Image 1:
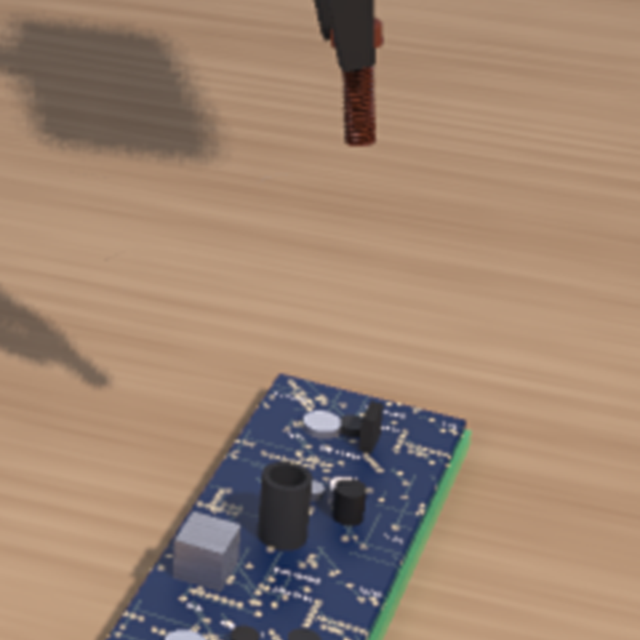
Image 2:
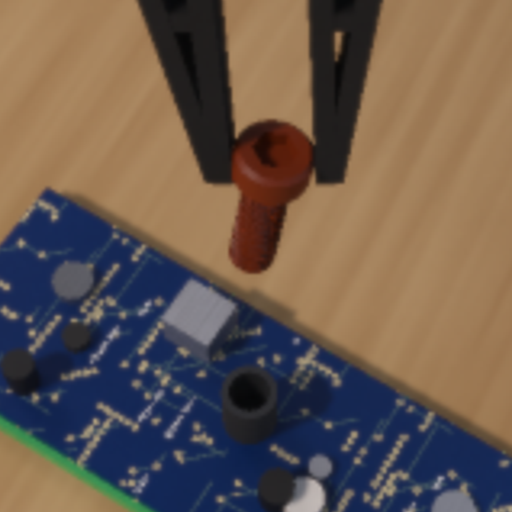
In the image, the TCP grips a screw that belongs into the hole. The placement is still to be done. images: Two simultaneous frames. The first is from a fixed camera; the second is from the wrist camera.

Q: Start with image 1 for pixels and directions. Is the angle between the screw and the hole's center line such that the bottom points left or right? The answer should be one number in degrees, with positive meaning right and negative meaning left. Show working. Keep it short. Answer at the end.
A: Bottom at (360, 142)
10 mm back along its center line: (358, 90)
If it were straight, that would be at (365, 91)
The difference has a component of 6.6 px left
At about 5.65 px/mm, that's 6.6 / 5.65 = 1.2 mm
Its back end leans asin(1.2 / 10) = 7° that way, so its bottom points right
Answer: 7
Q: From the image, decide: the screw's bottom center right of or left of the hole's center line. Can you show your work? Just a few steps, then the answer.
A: Bottom at (360, 142), hole at (287, 475)
Gap along the axis ≈ 71.0 mm
Pushed straight in, it lands at (328, 471)
Its miss has a component of 41.1 px right
Scale that way ≈ 5.21 px/mm
Offset = 41.1 / 5.21 = 7.9 mm
Answer: right
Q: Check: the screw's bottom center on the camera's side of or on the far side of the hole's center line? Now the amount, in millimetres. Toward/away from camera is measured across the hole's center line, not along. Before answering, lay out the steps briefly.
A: Image 1: bottom at (360, 142), hole at (287, 475)
Image 2: bottom at (251, 254), hole at (249, 391)
Let g be the gap along the axis, d the offset away from image 1's camera, and s the offset to the right in image 1
s ≈ 7.9 mm
In image 1 it looks 60.8 mm out along the axis: 0.83 g + 0.56 d - 0.01 s = 60.8
In image 2 it looks 0.5 mm across the axis (right is positive): 0.94 d - 0.33 s = 0.5
Solving: g = 71.1 mm, d = 3.3 mm
Answer: far side, 3.3 mm
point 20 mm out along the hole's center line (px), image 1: (294, 387)
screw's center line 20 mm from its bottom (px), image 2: (272, 164)
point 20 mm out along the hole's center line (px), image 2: (248, 347)
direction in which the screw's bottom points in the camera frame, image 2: [-0.18, 0.50, 0.85]
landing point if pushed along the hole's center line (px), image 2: (253, 438)
